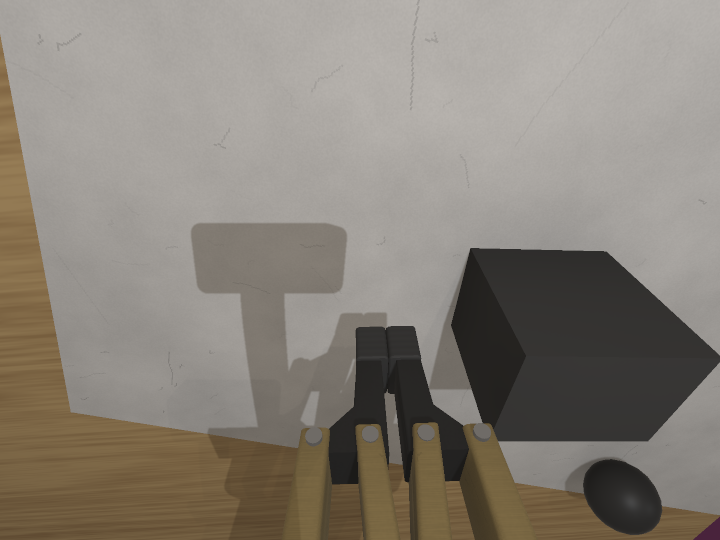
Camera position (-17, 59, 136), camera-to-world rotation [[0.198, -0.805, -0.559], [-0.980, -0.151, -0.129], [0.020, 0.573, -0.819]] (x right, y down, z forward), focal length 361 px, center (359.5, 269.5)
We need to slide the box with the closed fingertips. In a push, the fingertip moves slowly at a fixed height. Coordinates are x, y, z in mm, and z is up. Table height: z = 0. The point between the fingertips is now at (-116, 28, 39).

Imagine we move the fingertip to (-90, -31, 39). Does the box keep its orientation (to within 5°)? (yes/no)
no
